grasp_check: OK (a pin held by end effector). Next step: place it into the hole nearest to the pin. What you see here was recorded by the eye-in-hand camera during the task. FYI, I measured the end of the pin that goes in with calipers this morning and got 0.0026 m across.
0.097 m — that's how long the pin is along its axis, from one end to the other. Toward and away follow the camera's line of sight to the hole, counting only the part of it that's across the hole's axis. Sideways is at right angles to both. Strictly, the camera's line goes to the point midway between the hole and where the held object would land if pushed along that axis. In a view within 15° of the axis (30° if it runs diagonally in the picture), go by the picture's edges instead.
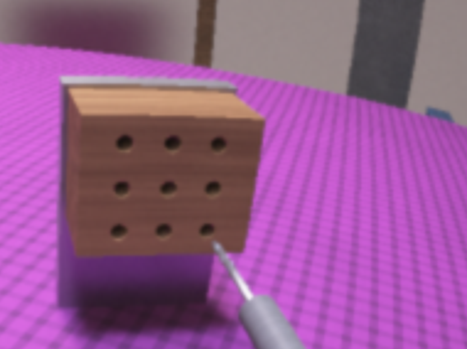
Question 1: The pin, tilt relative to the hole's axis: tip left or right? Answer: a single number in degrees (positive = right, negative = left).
0
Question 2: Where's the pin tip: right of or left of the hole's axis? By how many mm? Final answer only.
0.2 mm left
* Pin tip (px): (212, 241)
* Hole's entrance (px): (207, 231)
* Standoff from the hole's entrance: 7.8 mm
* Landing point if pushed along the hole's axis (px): (205, 229)
